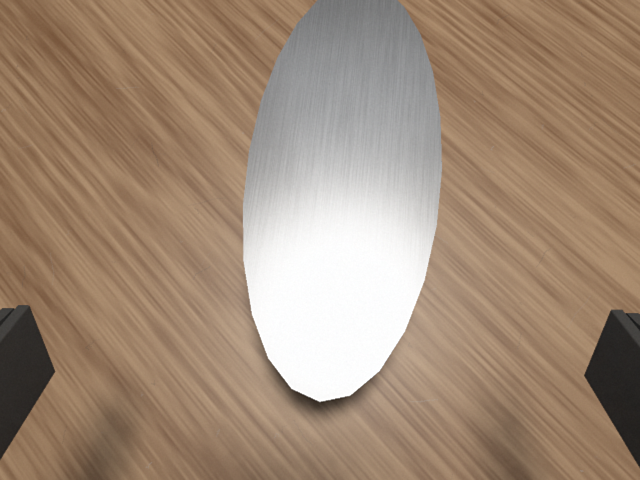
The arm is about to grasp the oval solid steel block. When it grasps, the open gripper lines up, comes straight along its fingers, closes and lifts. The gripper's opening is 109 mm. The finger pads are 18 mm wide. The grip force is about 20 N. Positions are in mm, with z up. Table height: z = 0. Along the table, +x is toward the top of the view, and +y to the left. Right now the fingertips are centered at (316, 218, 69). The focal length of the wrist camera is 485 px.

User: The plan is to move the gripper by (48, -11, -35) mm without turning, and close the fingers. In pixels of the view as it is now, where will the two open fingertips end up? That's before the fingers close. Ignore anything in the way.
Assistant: (172, 191) and (539, 194)

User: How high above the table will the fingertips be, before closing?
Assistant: 34 mm

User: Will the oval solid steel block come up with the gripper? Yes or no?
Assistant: No
